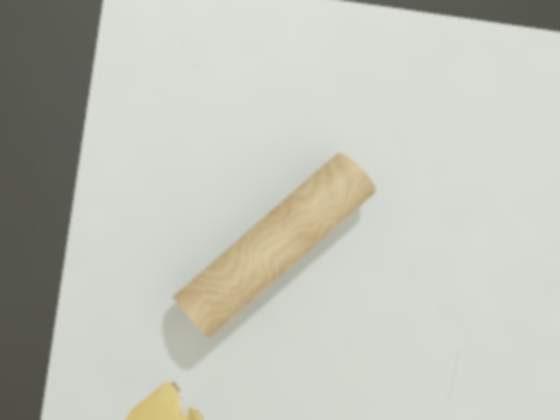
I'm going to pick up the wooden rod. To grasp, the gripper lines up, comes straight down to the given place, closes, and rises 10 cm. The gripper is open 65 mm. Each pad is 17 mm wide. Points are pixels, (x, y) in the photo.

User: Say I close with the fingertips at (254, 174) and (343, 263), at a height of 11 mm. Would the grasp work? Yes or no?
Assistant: Yes
